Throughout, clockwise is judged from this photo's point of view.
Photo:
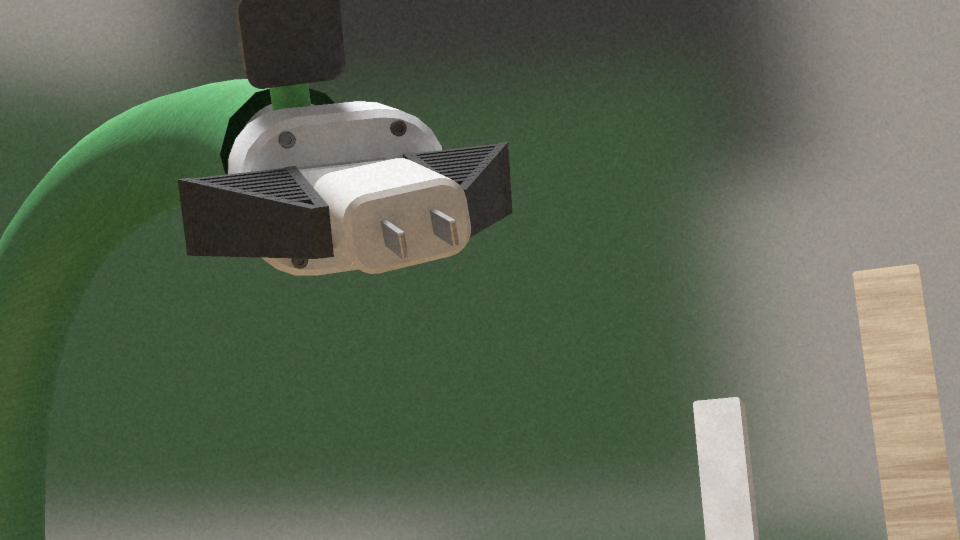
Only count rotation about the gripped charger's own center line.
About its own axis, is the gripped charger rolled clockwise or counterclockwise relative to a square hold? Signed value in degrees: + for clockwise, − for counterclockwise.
-5
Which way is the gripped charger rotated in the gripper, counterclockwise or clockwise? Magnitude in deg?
counterclockwise, 5 degrees
